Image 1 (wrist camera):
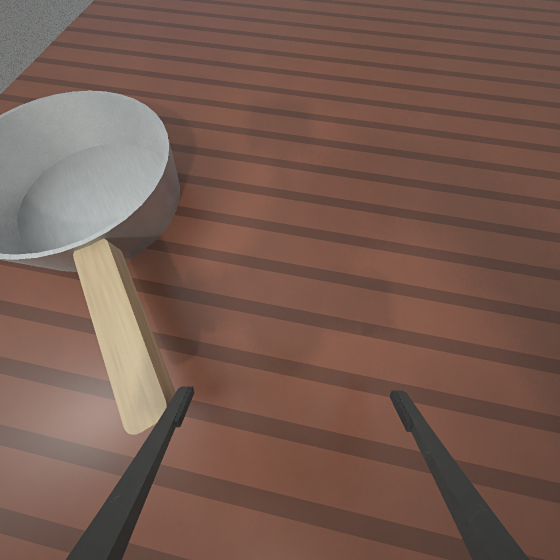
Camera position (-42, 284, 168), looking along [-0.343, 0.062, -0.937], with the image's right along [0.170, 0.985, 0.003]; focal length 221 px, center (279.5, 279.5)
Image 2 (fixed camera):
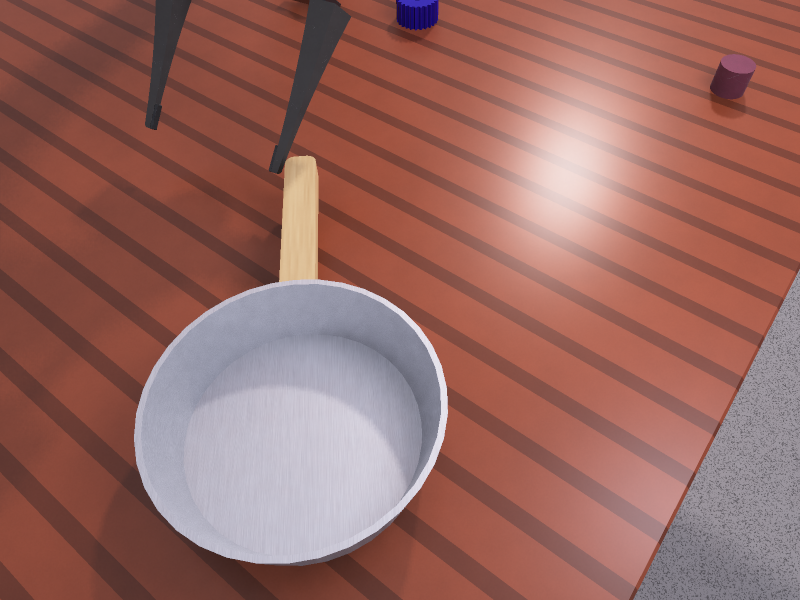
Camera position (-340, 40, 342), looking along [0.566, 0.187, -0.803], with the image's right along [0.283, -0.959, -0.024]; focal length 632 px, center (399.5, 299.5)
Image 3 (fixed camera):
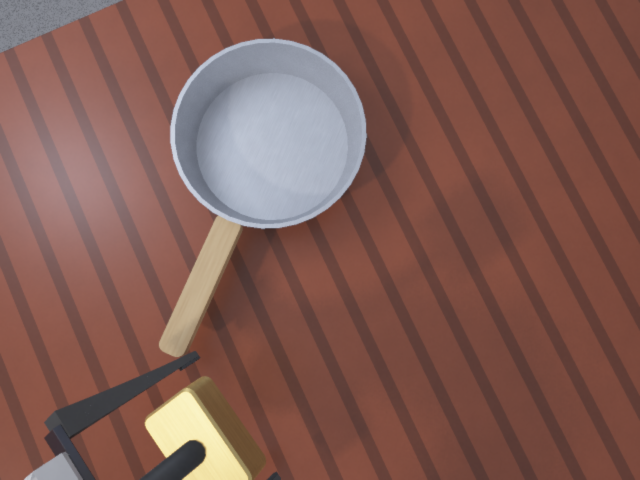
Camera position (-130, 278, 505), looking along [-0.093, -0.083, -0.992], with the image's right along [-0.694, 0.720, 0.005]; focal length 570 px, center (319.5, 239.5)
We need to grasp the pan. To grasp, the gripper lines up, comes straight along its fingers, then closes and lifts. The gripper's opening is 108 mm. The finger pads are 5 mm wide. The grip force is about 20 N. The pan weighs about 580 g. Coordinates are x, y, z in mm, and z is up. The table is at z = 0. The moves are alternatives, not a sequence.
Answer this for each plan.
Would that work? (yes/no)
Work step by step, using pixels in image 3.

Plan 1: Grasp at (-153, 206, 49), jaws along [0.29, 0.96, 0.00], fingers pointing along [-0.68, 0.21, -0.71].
Open fingertips: (240, 171) and (304, 286)
Their height above the table: 49 mm
Way in: clear.
Between the pads: nothing. They close 5 mm to the side of it.
Answer: no

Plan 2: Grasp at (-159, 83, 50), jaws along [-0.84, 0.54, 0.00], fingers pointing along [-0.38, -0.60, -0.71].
Open fingertips: (106, 135) and (234, 105)
Their height above the table: 50 mm
Way in: clear.
Between the pads: nothing. They close 7 mm short of it.
Answer: no
